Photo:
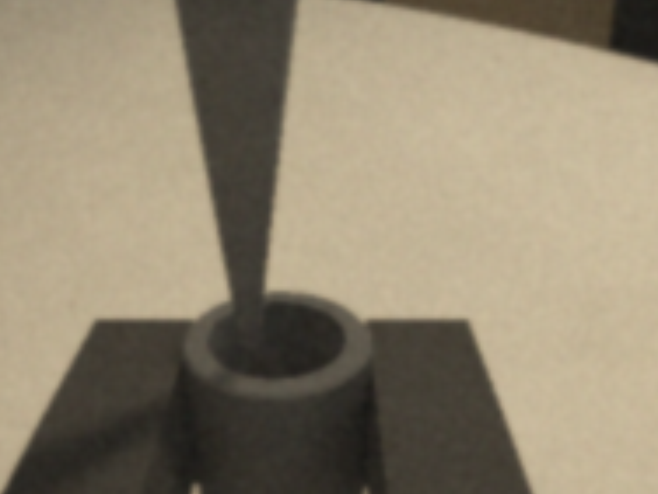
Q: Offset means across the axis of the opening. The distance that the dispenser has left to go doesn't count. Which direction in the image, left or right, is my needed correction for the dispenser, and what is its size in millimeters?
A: Right, 2.8 mm

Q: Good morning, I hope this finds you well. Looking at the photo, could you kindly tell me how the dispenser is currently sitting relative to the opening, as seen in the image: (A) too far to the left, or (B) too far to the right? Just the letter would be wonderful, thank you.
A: A

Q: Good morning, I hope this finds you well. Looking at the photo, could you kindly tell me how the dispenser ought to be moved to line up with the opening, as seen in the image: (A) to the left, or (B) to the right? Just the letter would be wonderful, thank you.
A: B

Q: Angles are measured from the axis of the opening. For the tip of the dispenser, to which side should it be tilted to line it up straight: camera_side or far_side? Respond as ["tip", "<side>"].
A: ["tip", "camera_side"]

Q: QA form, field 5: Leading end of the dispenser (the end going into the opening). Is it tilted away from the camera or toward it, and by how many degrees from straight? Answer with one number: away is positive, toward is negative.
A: 8°

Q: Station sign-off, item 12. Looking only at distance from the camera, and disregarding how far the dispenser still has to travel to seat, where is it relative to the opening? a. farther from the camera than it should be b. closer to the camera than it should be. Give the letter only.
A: b
